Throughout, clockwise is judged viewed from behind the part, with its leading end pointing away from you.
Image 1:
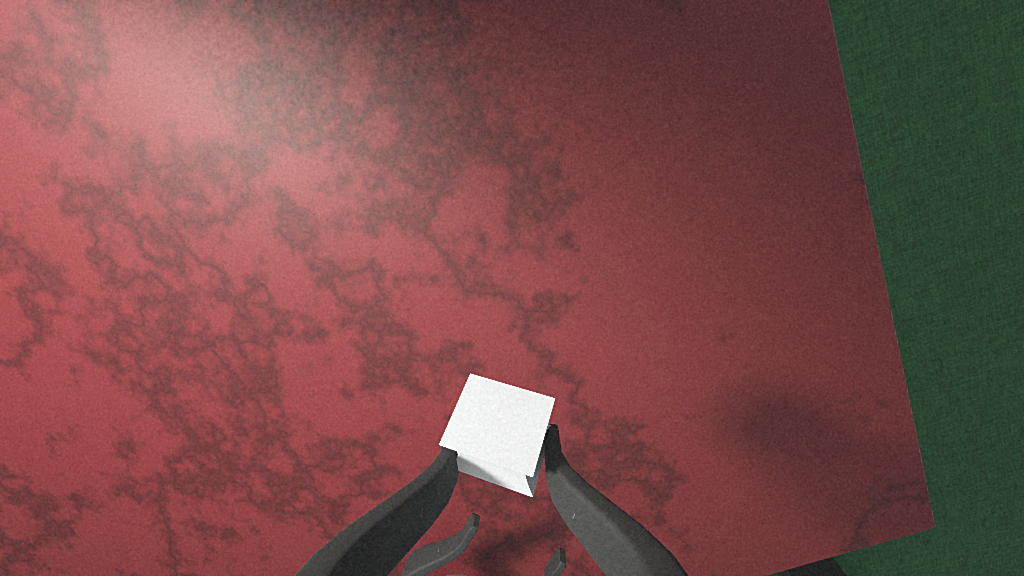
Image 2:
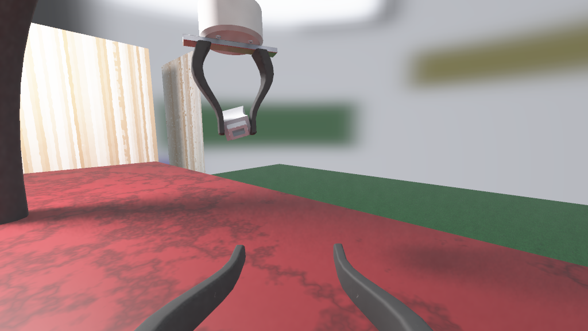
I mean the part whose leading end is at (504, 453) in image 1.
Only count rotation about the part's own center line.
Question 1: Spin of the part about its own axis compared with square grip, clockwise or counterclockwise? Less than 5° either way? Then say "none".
clockwise
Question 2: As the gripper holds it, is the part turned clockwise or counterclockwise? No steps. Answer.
clockwise
